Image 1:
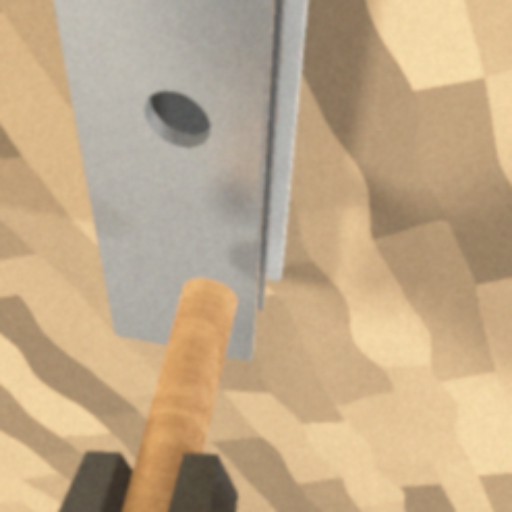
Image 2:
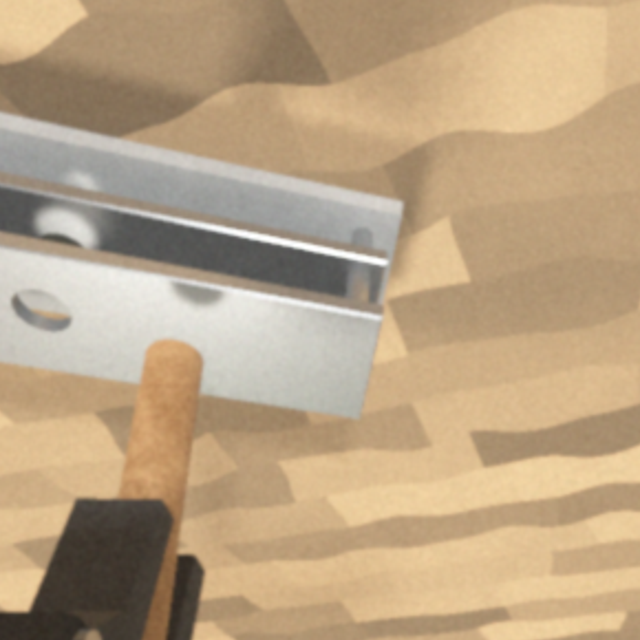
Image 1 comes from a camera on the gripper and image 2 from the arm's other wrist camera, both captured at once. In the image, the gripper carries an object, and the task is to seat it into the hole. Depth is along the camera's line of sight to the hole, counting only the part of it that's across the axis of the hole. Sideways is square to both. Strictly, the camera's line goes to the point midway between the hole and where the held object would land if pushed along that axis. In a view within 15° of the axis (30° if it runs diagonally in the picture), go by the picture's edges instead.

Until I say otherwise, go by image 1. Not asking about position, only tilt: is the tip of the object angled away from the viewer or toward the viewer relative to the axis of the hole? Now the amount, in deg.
3° toward
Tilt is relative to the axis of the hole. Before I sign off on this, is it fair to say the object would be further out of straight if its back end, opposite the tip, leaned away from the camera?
Yes
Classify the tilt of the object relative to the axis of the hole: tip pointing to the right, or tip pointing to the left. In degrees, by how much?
1° left
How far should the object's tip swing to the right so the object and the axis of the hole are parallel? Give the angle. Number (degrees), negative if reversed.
1
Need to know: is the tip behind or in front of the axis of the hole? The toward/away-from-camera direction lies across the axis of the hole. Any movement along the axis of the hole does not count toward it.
behind
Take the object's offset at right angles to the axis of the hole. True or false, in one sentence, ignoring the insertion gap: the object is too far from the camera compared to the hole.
True, it is too far from the camera.
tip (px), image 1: (210, 295)
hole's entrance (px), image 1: (177, 120)
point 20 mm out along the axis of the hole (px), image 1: (151, 194)
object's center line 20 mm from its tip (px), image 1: (190, 375)
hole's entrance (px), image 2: (42, 310)
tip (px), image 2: (174, 359)
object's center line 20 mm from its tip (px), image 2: (161, 438)
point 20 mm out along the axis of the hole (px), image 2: (14, 382)
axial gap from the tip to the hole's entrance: 14 mm
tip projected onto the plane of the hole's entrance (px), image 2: (187, 308)
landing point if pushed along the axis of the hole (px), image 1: (223, 246)
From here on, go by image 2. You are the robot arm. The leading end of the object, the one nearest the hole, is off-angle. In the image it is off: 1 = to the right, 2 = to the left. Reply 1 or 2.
2
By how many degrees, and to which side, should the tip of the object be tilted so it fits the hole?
3° to the right
